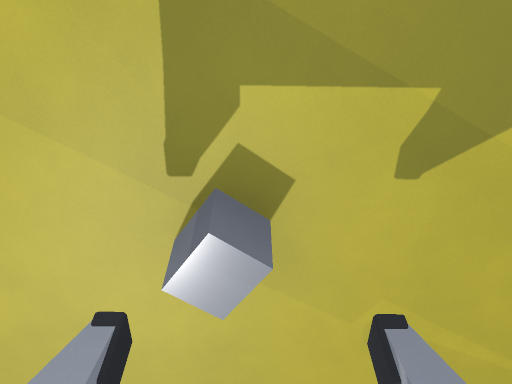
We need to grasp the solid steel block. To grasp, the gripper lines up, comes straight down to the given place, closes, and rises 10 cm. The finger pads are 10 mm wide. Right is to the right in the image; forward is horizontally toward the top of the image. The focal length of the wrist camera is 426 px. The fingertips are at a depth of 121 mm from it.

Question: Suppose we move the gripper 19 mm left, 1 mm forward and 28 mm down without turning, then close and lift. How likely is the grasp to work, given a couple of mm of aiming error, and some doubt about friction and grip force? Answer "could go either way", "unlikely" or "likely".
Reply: likely
